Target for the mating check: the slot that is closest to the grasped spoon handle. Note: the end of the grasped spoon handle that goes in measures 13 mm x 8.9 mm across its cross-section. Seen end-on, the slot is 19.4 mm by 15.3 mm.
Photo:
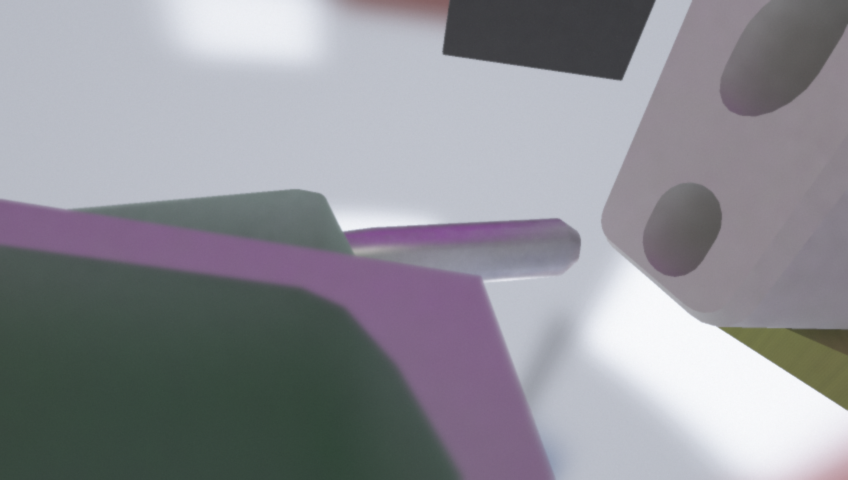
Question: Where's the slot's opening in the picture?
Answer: [677, 230]
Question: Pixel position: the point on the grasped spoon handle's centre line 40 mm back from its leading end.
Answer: [391, 258]
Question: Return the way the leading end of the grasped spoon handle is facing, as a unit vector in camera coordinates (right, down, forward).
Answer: [0.98, -0.05, 0.19]
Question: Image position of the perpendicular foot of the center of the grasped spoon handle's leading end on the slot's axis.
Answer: [604, 224]
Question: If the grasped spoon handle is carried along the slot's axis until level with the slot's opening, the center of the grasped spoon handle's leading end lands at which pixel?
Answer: [637, 250]
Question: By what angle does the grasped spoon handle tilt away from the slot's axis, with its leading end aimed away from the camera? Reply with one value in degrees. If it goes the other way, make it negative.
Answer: 0.6
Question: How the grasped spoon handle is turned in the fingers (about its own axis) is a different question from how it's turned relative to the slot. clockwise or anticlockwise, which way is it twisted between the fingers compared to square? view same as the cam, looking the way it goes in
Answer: anticlockwise
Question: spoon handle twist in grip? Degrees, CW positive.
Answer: -14.4°
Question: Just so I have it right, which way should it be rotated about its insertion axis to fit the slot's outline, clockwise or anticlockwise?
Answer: Clockwise
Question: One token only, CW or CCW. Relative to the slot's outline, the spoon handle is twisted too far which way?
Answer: CCW
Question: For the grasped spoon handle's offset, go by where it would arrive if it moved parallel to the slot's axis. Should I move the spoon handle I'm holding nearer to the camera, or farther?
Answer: I should move it nearer.
